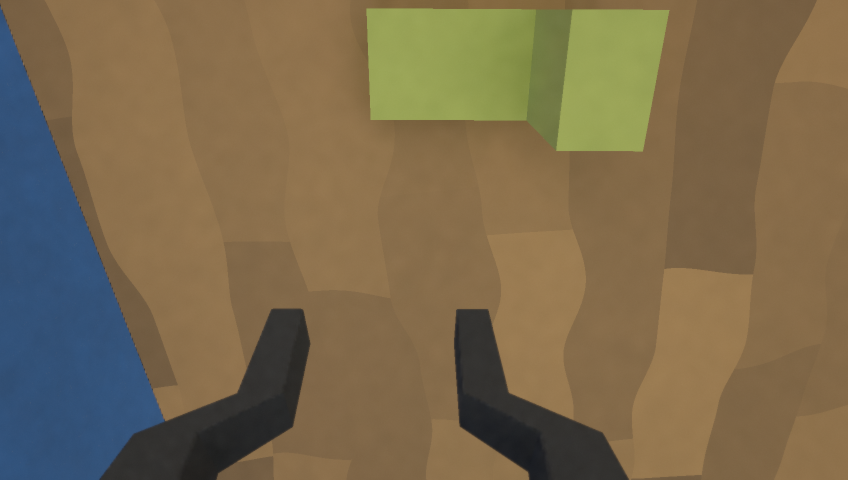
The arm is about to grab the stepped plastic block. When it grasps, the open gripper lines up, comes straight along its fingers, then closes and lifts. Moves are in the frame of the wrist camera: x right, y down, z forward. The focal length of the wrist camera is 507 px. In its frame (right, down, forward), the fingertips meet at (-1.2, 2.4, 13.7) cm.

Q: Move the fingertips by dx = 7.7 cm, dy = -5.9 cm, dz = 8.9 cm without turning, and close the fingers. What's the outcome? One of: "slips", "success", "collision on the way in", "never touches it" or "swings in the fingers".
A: never touches it

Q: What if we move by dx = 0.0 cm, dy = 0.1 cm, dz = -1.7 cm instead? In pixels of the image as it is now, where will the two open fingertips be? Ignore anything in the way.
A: (290, 342) and (459, 342)

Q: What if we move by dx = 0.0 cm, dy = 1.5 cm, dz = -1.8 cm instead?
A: (289, 403) and (459, 403)
